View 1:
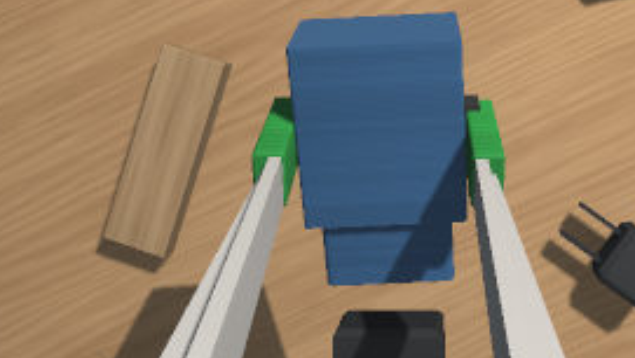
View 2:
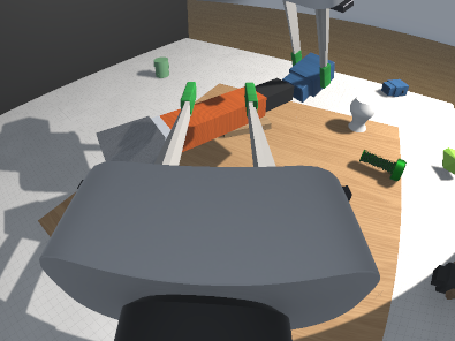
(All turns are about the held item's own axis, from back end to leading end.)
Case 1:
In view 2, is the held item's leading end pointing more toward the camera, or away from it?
Toward

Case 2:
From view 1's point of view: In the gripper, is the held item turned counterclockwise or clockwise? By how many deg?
0°

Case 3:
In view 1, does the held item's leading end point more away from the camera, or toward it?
Away

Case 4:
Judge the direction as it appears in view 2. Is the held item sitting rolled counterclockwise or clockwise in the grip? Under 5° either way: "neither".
neither
